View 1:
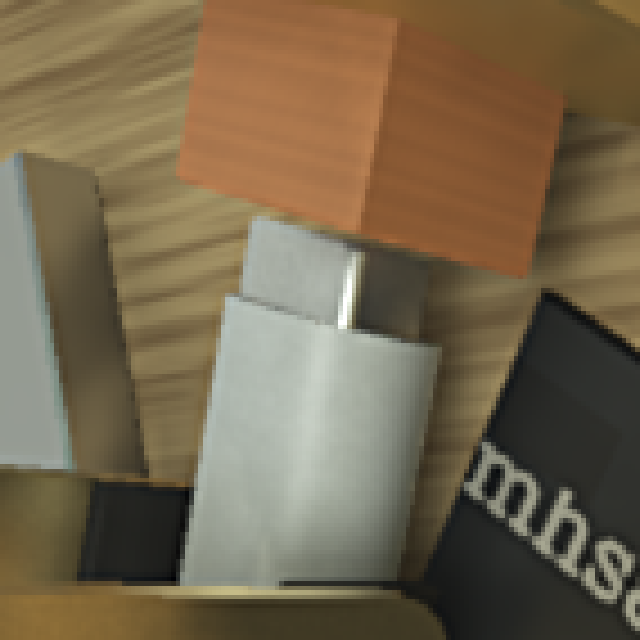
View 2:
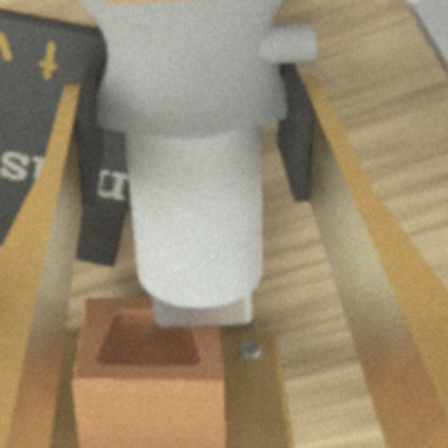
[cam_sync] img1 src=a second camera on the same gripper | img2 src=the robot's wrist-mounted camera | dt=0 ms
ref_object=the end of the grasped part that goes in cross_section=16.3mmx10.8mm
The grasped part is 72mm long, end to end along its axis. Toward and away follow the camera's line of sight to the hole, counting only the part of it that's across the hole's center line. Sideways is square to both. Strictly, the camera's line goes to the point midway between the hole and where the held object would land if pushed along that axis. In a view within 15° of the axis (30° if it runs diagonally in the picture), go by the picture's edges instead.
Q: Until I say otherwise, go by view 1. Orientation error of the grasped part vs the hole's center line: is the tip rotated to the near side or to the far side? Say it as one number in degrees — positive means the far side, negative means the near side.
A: 1
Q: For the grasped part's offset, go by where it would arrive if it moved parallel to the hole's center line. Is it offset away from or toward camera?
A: Away
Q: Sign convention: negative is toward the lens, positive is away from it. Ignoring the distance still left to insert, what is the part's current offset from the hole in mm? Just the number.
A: 11
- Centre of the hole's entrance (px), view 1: [355, 231]
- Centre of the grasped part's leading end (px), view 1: [350, 241]
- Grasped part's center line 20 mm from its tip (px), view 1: [313, 449]
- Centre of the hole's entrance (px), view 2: [149, 336]
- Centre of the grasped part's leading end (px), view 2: [201, 302]
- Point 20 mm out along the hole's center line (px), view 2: [143, 237]
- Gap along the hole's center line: 1 mm
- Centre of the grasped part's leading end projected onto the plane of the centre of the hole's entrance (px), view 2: [201, 307]
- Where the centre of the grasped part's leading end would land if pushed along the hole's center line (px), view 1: [353, 229]
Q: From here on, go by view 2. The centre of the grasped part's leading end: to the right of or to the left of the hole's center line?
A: Right
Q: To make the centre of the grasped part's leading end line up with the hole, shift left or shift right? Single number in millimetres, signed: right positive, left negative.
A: -9
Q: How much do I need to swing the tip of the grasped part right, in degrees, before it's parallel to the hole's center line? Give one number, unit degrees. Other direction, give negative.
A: -1
